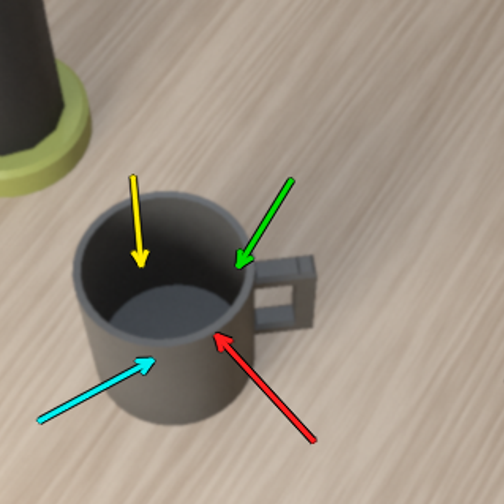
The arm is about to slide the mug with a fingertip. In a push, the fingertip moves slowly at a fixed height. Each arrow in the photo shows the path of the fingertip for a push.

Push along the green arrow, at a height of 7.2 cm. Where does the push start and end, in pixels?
From (291, 180) to (238, 265)

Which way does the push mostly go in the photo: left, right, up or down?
down

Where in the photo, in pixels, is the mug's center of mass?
(183, 317)

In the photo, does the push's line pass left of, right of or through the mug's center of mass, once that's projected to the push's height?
Right of it

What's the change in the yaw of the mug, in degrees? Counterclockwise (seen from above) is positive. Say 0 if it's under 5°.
-11
